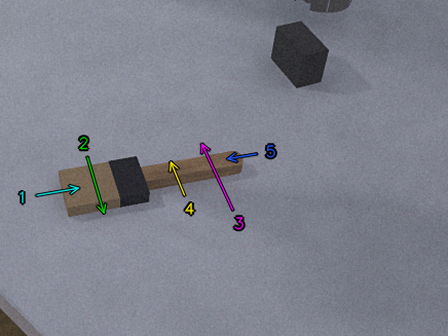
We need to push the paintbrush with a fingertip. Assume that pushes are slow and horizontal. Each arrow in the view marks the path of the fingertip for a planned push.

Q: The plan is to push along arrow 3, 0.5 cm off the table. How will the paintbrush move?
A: It slides, and turns counterclockwise by about 25° (seen from above).
